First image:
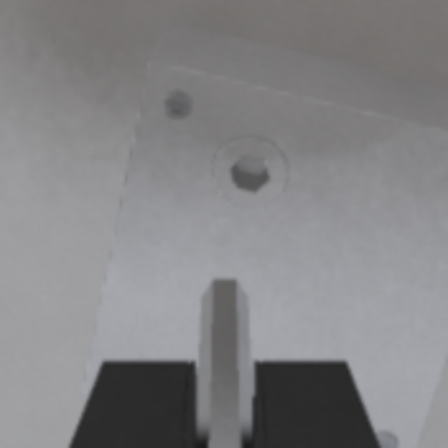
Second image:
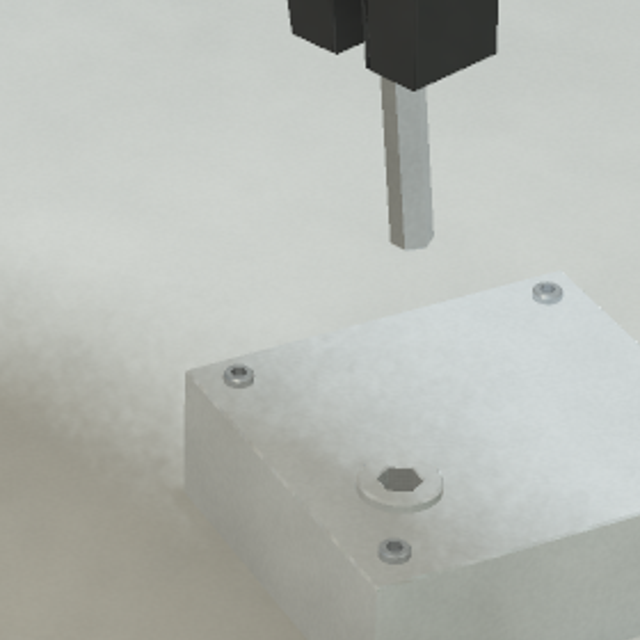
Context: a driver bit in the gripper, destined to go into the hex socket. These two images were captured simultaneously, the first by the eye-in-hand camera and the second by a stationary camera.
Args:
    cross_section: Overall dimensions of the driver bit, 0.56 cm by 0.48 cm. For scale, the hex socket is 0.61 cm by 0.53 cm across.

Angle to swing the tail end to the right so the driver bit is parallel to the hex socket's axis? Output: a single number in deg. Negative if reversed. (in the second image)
5
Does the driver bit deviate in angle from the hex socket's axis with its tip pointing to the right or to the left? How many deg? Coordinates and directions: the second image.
Right, 5 deg
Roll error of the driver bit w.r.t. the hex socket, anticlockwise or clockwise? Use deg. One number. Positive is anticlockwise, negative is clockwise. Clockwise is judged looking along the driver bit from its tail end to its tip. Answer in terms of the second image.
12
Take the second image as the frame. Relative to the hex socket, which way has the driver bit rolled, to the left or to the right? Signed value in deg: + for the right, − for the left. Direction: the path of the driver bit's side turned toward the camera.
12
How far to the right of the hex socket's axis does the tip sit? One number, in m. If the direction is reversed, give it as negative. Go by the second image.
0.0001
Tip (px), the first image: [224, 296]
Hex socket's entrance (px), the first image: [249, 174]
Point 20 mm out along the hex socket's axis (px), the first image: [239, 235]
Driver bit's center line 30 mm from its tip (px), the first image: [224, 442]
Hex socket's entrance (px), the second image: [400, 478]
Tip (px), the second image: [412, 241]
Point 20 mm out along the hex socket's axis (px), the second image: [406, 351]
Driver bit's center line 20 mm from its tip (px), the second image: [404, 101]
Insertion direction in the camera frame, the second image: [0.04, 0.83, 0.56]
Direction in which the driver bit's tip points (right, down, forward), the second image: [0.13, 0.85, 0.51]
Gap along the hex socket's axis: 0.0372 m
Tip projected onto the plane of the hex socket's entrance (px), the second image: [400, 481]
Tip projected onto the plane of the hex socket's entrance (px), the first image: [246, 172]
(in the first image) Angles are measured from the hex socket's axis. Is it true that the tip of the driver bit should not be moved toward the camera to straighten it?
No
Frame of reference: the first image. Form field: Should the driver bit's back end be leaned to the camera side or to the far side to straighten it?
The back end should be leaned 3° to the far side.
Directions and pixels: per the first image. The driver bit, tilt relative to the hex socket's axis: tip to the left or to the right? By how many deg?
Left, 5 deg
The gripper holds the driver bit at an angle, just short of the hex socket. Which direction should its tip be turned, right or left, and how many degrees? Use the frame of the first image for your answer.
Right, 5 degrees
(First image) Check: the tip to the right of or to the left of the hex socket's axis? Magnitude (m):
Left, 0.0006 m
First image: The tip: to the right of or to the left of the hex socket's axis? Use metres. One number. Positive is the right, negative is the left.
-0.0006
